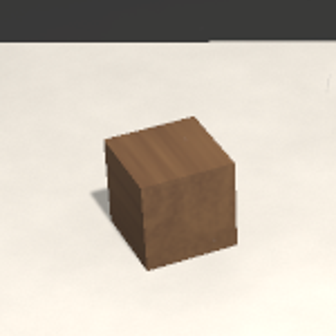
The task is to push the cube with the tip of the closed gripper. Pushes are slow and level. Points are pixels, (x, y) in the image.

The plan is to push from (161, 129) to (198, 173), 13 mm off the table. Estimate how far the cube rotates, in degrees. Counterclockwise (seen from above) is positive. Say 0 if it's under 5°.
-13
